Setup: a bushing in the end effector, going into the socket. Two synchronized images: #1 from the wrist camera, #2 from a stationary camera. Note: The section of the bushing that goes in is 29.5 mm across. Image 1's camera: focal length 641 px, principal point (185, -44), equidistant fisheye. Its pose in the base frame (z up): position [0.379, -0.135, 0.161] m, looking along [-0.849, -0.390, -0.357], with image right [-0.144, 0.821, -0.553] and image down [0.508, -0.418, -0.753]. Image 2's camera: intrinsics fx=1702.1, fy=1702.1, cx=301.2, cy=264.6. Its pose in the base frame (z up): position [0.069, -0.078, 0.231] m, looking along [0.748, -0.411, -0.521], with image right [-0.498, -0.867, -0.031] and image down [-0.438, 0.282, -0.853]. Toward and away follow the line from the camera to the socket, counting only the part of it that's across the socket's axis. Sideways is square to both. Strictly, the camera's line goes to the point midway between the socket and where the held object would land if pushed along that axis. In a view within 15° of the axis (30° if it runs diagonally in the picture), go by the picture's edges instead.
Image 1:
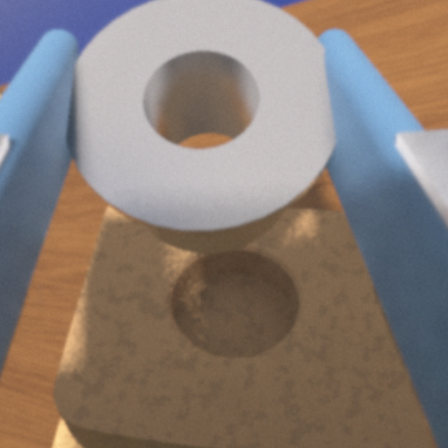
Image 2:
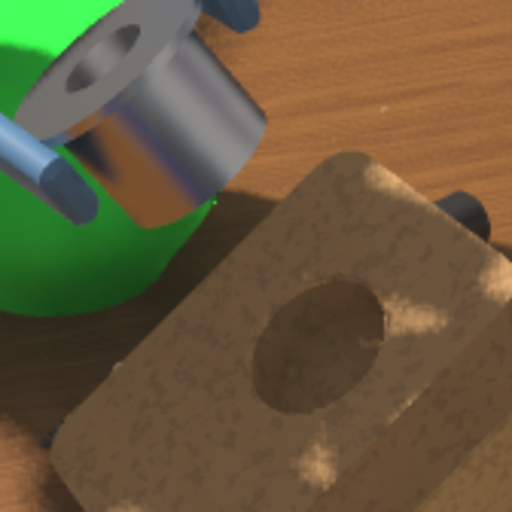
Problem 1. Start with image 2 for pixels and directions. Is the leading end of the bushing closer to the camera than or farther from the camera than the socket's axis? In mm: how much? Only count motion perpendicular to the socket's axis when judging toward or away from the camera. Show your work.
Image 2: leading end at (198, 165), socket at (314, 343)
Image 1: leading end at (209, 174), socket at (235, 299)
Let g be the gap along the axis, d the offset away from image 2's camera, and s the offset to the right in image 2
s ≈ 7.1 mm
In image 2 it looks 36.0 mm out along the axis: 0.72 g + 0.69 d - 0.01 s = 36.0
In image 1 it looks 21.3 mm out along the axis: 0.48 g - 0.88 d + 0.03 s = 21.3
Solving: g = 48.0 mm, d = 2.2 mm
Final answer: Farther, 2.2 mm
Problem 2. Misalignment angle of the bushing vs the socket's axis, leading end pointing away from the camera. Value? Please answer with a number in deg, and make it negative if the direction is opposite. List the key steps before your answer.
If it were straight, the bushing would be seen about 53° from end-on
It's seen about 69° from end-on
Its back end leans 69 - 53 = 16° farther from the camera, so its leading end points closer to the camera
Final answer: -16
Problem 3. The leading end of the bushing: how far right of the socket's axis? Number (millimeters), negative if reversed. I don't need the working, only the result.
7.1
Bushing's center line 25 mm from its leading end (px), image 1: (201, 100)
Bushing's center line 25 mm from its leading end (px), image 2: (105, 61)
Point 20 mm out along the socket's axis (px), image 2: (259, 286)
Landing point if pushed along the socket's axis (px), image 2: (335, 312)
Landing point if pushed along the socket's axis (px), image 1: (203, 302)
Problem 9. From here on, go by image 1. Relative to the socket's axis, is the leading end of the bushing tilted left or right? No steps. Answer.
Right
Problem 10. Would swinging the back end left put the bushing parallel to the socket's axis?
No
